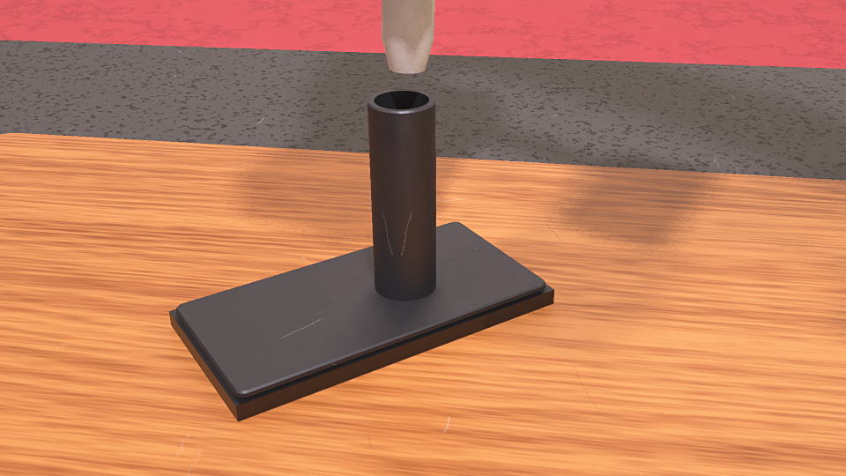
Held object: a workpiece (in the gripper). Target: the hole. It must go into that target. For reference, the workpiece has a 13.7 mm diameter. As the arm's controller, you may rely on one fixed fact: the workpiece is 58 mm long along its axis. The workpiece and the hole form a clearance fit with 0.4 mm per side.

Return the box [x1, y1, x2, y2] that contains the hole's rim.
[373, 90, 429, 109]
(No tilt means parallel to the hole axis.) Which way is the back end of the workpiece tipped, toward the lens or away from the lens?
Away from the lens
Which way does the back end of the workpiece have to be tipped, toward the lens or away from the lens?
Toward the lens
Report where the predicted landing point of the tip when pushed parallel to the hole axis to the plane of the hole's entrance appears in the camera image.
(407, 92)
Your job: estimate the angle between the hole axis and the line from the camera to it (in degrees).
70
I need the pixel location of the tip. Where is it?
(407, 69)
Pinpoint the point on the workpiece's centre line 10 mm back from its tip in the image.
(407, 31)
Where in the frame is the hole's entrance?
(401, 99)
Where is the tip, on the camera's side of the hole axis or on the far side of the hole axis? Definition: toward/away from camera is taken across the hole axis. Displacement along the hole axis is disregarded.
Far side
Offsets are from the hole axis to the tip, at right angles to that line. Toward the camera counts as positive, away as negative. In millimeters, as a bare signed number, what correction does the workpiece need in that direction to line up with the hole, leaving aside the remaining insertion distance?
5.7
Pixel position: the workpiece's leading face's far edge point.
(407, 64)
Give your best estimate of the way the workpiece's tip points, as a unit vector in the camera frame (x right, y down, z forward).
[-0.02, 0.91, 0.41]
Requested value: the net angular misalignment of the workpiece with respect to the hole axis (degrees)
4
